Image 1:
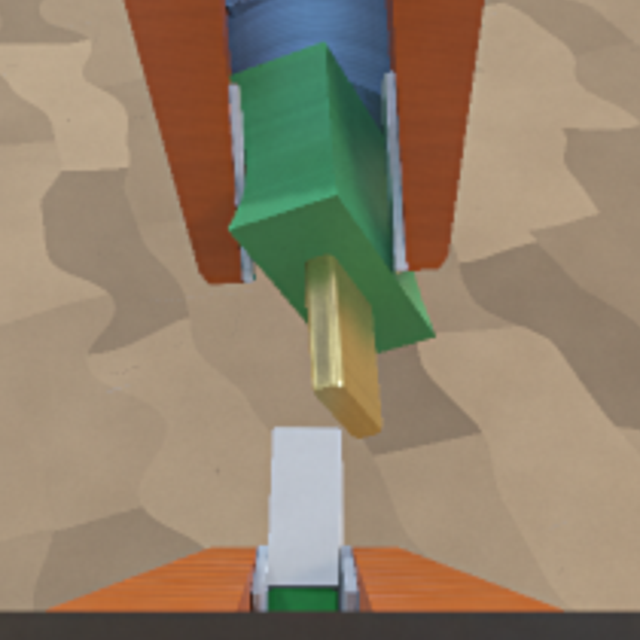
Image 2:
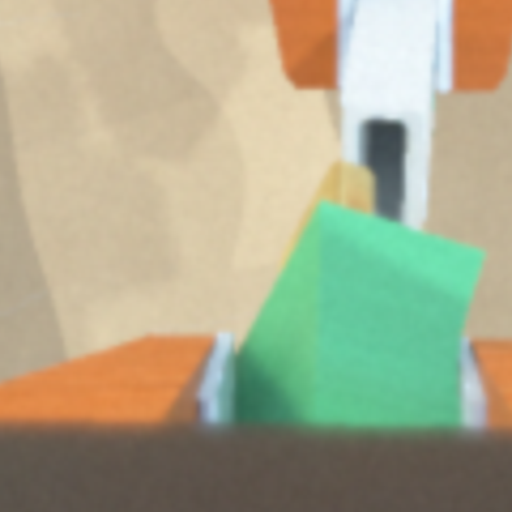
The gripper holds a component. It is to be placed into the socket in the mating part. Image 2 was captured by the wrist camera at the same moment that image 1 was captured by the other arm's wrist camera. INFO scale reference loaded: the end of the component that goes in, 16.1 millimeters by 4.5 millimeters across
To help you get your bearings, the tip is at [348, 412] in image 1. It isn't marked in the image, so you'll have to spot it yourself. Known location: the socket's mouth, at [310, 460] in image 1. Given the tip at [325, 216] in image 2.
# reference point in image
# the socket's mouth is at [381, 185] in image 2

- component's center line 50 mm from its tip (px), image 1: [326, 124]
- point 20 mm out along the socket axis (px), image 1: [313, 330]
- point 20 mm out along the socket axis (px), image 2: [364, 316]
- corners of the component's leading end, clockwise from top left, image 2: [334, 156], [375, 169], [317, 273], [278, 261]
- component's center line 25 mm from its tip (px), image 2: [320, 401]
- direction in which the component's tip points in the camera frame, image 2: [0.01, -0.69, 0.72]
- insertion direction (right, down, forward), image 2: [0.09, -0.65, 0.76]
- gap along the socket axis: 6.7 mm
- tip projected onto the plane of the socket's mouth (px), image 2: [332, 175]
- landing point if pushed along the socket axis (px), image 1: [347, 457]
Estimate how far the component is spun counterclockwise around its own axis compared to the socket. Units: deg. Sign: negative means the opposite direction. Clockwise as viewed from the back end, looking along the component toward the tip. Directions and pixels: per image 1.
-22
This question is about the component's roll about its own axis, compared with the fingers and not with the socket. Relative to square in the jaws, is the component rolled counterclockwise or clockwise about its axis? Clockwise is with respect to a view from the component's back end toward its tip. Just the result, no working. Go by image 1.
clockwise
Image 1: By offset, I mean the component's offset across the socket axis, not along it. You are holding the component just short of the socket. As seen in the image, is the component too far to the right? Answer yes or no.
Yes
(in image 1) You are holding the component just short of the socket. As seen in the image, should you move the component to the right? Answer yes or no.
No
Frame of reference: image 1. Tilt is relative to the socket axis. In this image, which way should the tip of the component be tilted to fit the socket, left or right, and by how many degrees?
Left, 5 degrees
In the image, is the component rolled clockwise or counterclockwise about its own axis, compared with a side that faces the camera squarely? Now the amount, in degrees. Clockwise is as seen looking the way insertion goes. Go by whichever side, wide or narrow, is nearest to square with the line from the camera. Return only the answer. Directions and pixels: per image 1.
clockwise, 21°
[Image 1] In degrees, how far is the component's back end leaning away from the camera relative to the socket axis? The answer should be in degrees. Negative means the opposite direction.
+3
